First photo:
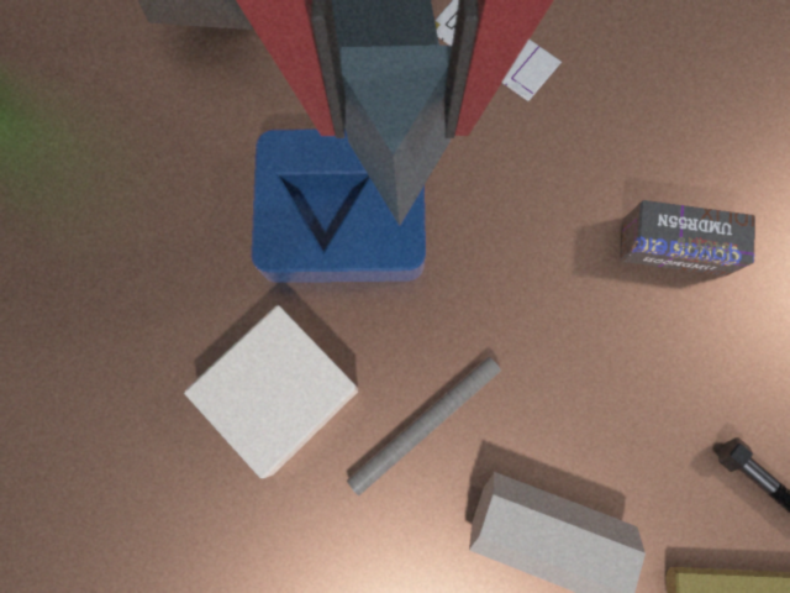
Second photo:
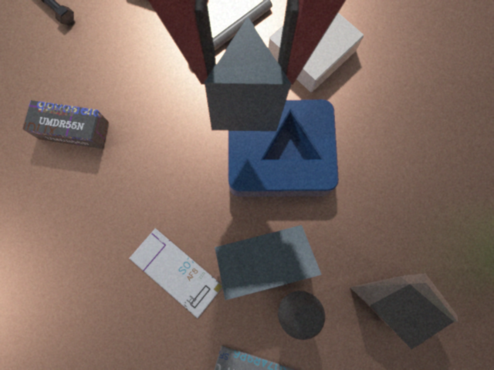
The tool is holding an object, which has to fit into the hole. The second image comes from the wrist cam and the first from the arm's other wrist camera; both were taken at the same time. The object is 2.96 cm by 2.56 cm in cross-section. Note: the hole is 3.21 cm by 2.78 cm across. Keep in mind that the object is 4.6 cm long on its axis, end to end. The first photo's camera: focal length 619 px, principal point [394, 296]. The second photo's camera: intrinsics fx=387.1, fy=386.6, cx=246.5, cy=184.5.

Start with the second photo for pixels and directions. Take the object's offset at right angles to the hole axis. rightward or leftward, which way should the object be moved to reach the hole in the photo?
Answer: rightward

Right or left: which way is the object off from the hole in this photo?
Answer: It's off to the left.

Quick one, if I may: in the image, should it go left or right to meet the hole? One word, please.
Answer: right
